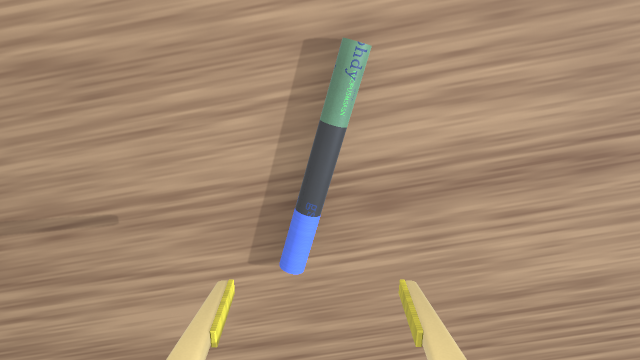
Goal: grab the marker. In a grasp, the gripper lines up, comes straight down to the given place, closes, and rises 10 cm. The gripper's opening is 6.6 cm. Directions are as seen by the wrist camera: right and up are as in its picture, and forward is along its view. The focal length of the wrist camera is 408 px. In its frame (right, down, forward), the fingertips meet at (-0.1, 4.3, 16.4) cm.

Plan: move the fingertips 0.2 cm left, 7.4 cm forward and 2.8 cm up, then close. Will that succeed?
No.

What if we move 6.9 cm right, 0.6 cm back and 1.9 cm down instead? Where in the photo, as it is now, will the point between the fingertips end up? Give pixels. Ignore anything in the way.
(493, 339)

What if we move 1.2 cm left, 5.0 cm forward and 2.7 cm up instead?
(294, 210)
